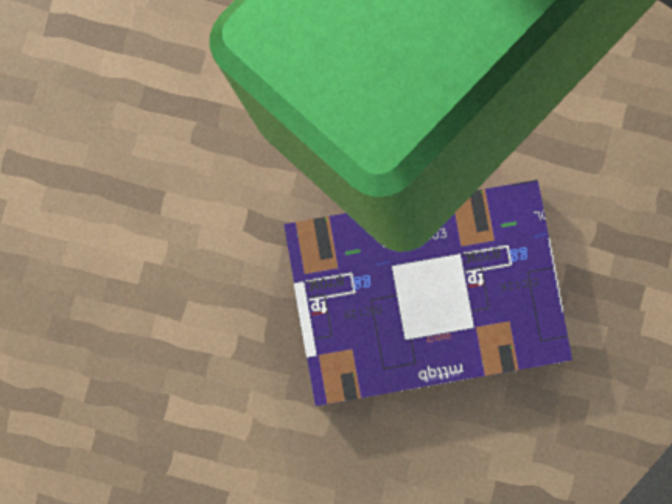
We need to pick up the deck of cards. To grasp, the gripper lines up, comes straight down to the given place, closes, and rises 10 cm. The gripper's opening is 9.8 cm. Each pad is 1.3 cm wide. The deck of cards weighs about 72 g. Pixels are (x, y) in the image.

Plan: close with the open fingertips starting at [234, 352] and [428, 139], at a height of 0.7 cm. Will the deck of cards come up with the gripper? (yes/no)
no
